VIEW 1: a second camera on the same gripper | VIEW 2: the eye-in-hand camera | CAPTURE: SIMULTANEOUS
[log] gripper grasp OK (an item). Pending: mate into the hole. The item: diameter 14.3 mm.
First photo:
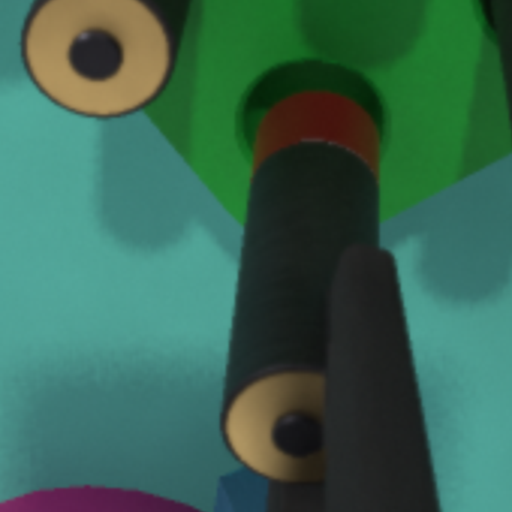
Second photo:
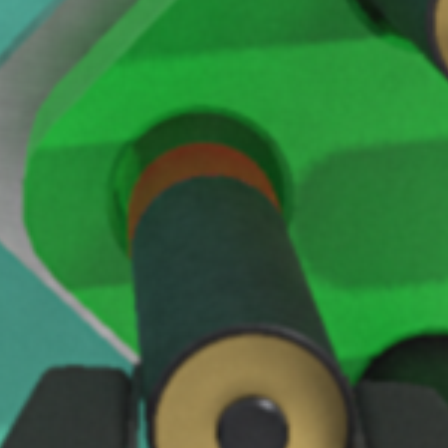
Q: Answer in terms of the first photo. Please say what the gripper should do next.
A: It's lined up and straight, so push it straight in.
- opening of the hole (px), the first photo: (313, 127)
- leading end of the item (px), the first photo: (317, 144)
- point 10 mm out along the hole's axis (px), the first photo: (310, 171)
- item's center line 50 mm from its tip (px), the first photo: (299, 429)
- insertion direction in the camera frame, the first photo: [0.02, -0.64, 0.77]
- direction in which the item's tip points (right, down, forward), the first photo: [0.03, -0.64, 0.77]
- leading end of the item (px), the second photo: (202, 215)
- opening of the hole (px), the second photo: (200, 198)
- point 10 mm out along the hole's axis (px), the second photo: (207, 228)
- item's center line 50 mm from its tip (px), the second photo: (251, 428)
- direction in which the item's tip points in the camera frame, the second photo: [-0.04, -0.10, 0.99]
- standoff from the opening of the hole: 4 mm
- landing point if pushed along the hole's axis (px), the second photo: (199, 204)
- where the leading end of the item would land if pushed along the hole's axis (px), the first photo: (318, 128)
